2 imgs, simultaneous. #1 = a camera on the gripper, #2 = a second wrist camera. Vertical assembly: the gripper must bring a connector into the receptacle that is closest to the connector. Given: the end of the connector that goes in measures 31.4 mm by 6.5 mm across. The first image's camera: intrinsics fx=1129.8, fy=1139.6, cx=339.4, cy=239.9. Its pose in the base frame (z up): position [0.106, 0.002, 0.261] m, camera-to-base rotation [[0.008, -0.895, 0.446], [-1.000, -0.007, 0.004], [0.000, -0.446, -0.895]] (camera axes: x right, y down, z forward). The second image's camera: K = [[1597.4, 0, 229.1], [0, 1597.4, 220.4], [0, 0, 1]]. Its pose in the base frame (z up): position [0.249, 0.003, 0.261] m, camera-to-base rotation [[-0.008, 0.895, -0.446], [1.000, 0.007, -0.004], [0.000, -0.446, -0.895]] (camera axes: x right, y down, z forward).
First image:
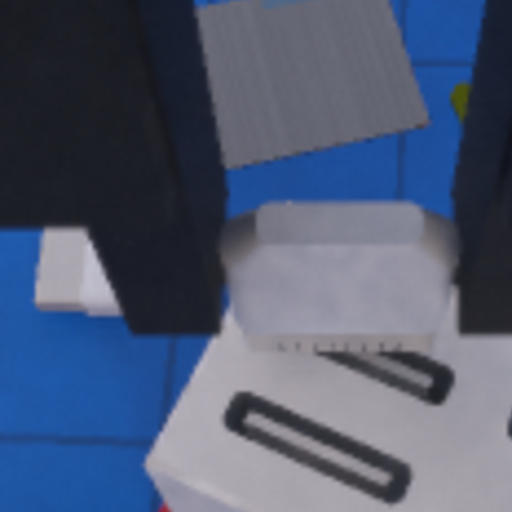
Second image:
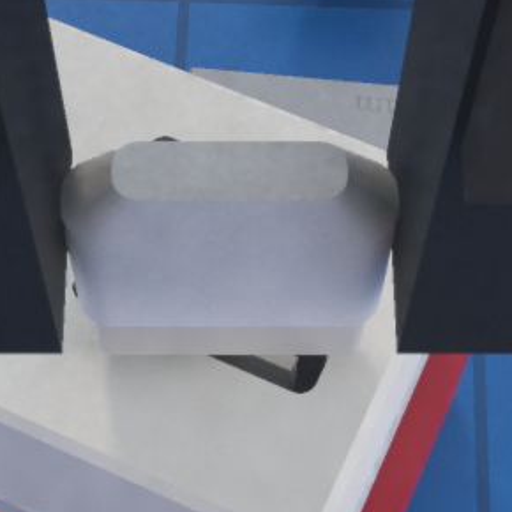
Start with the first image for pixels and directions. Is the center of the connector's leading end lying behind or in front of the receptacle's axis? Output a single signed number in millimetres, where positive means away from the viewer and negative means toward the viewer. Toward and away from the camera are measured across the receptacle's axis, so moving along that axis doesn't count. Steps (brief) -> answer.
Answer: The first image: lower end at [339, 334], receptacle at [362, 351]
The second image: lower end at [229, 330], receptacle at [198, 320]
Let g be the gap along the axis, d the offset away from the first image's camera, and s the offset to the right in the first image
s ≈ -3.8 mm
In the first image it looks 2.6 mm out along the axis: 0.36 g + 0.93 d + 0.03 s = 2.6
In the second image it looks -1.3 mm out along the axis: 0.39 g - 0.92 d + 0.07 s = -1.3
Solving: g = 2.2 mm, d = 2.1 mm
So: +2.1
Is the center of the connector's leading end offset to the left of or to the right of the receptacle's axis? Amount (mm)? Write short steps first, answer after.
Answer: Lower end at [339, 334], receptacle at [362, 351]
Gap along the axis ≈ 2.2 mm
Pushed straight in, it lands at [339, 339]
Its miss has a component of 22.4 px to the left
Scale that way ≈ 5.96 px/mm
Offset = 22.4 / 5.96 = 3.8 mm
So: 3.8 mm left
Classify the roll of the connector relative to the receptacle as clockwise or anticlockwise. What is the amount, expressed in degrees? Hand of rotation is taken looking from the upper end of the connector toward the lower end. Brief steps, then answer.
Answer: Across its lower end, its midline runs from [245, 334] to [434, 334]
Matched to the receptacle, that would run from [255, 297] to [426, 372]
So it's rolled about 25° anticlockwise
So: 25° anticlockwise
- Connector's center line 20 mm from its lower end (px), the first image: [339, 284]
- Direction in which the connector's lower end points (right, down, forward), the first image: [0.00, 0.45, 0.89]
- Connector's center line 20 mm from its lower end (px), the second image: [229, 258]
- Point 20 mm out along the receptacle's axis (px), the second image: [195, 249]
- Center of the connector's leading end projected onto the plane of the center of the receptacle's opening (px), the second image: [229, 337]
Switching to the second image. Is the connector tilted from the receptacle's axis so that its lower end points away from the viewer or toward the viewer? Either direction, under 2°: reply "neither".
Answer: neither
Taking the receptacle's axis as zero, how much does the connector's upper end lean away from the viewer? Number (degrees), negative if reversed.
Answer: 0
